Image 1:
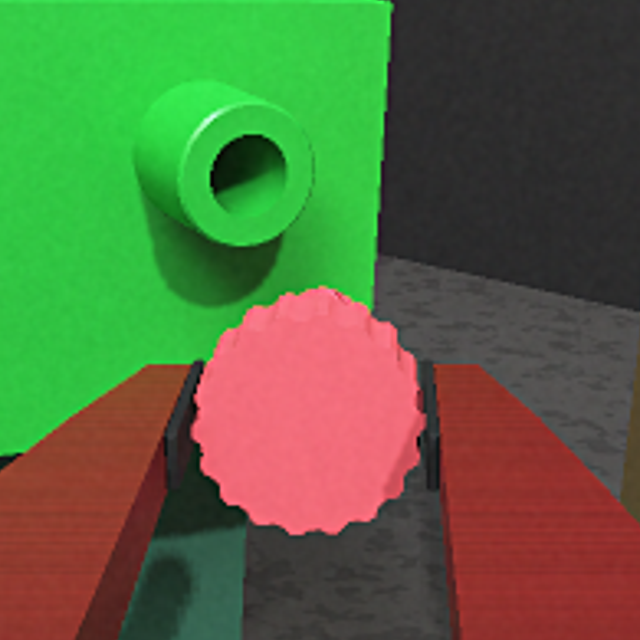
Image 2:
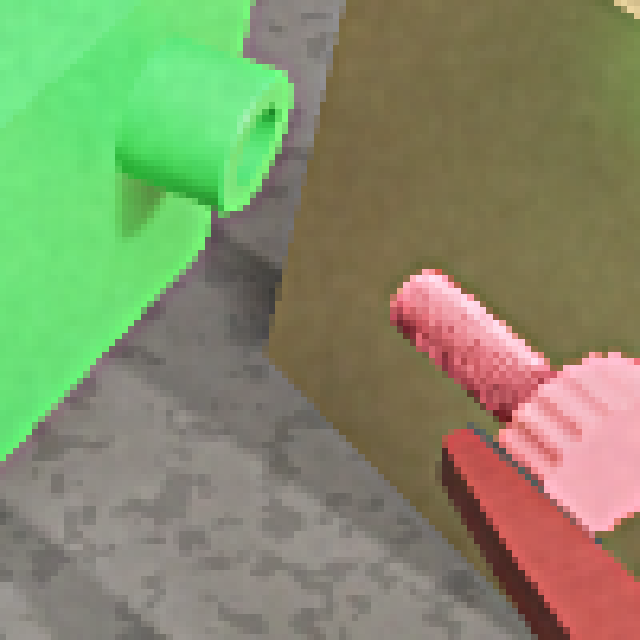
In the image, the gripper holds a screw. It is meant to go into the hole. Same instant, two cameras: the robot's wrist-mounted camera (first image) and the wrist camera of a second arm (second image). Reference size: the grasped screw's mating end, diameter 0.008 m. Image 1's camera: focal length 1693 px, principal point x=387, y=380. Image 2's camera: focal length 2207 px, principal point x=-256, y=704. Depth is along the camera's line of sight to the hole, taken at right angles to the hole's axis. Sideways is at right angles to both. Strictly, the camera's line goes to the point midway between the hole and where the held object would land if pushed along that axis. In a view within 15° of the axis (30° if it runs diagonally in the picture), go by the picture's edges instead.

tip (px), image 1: x=322, y=324
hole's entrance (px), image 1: x=249, y=176
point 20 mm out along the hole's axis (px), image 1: x=332, y=218
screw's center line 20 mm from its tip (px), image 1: x=314, y=381
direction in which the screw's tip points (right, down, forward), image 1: [0.00, -0.29, 0.96]
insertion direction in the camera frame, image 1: [-0.49, -0.31, 0.82]
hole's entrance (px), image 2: x=257, y=145
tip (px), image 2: x=417, y=299
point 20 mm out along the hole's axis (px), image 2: x=419, y=206
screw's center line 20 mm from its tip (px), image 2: x=530, y=399
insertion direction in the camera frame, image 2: [-0.81, -0.44, 0.39]
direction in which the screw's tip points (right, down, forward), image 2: [-0.42, -0.66, 0.63]
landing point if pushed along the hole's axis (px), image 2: x=234, y=226
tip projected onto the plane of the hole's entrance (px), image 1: x=228, y=265

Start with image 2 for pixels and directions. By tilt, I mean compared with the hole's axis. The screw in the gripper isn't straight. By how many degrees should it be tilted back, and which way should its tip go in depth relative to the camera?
26°, tip toward the camera

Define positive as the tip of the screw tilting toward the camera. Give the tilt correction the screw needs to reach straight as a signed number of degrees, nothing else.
26

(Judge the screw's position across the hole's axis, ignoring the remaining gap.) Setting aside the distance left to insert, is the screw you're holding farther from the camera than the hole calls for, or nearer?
Farther

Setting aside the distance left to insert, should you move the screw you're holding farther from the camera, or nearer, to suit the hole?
Nearer

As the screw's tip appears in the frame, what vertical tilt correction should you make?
Tip tilted down

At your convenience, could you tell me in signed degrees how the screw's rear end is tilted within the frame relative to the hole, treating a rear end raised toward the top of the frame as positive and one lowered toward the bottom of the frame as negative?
-15°

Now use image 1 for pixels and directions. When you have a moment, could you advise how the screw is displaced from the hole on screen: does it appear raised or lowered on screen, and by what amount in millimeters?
Lowered, 9.8 mm

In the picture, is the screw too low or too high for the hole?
It's too low in the picture.
